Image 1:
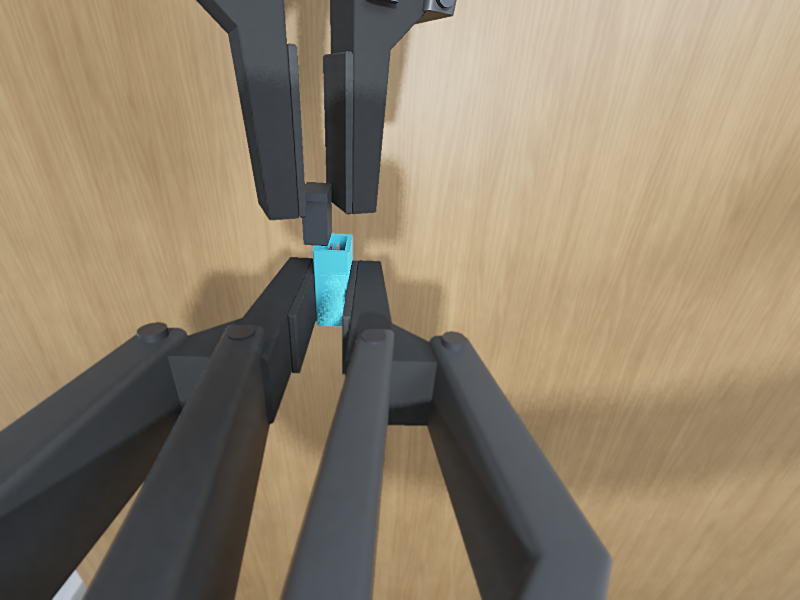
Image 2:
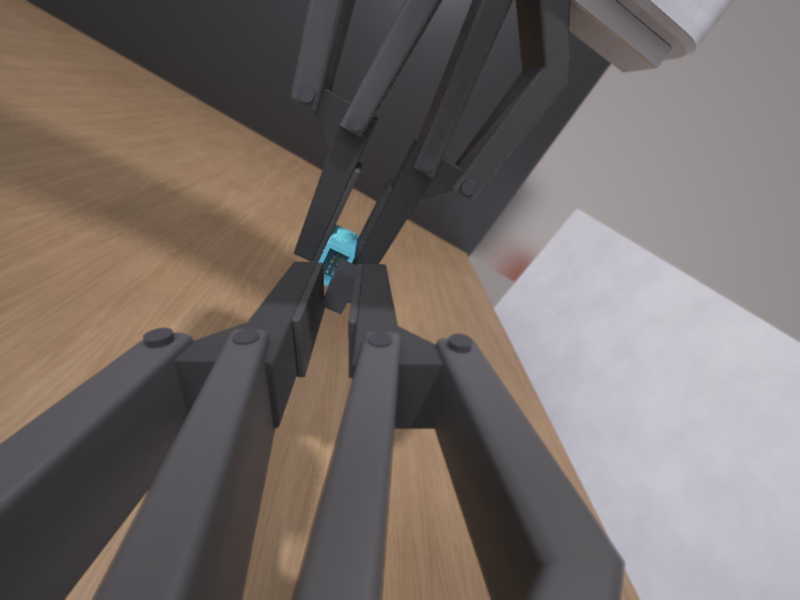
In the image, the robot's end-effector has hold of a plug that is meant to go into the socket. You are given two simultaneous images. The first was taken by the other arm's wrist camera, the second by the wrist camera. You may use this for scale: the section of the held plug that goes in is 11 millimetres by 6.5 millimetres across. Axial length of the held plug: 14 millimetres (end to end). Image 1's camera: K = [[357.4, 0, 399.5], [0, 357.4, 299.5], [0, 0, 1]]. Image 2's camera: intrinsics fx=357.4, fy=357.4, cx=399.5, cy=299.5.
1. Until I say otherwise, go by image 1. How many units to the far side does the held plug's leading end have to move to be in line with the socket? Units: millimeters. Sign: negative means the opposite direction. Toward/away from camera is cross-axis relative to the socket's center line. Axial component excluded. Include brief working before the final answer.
Image 1: leading end at (318, 238), socket at (333, 242)
Image 2: leading end at (343, 275), socket at (332, 267)
Let g be the gap along the axis, d the offset away from image 1's camera, and s the offset to the right in image 1
s ≈ -4.2 mm
In image 1 it looks 0.9 mm out along the axis: 0.93 g + 0.36 d + 0.01 s = 0.9
In image 2 it looks 1.6 mm out along the axis: 0.38 g + 0.92 d + 0.01 s = 1.6
Solving: g = 0.4 mm, d = 1.6 mm
Final answer: -1.6
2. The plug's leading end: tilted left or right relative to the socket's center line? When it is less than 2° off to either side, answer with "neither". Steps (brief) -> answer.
Leading end at (318, 238)
10 mm back along its center line: (317, 203)
If it were straight, that would be at (317, 203)
The difference has a component of 0.0 px left
At about 3.8 px/mm, that's 0.0 / 3.8 = 0.0 mm
Its back end leans asin(0.0 / 10) = 0° that way
Final answer: neither
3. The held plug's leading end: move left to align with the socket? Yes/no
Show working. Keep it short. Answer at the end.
Leading end at (318, 238), socket at (333, 242)
Gap along the axis ≈ 0.4 mm
Pushed straight in, it lands at (318, 240)
Its miss has a component of 15.0 px left
Scale that way ≈ 3.6 px/mm
Offset = 15.0 / 3.6 = 4.2 mm
Final answer: No
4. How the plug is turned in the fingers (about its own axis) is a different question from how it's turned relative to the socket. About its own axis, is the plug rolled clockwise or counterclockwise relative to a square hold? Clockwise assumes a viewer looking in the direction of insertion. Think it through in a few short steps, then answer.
Across its leading end, its midline runs from (306, 238) to (330, 239)
Square in the fingers, that would run from (307, 239) to (329, 237)
So it's rolled about 25° clockwise
Final answer: Clockwise
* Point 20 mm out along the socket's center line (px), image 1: (332, 168)
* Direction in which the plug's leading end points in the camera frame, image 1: [-0.07, 0.87, 0.49]
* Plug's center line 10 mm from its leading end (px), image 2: (340, 288)
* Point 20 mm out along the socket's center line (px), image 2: (324, 292)
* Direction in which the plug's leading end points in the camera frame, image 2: [-0.05, -0.44, 0.89]
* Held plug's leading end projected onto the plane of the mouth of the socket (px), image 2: (343, 275)
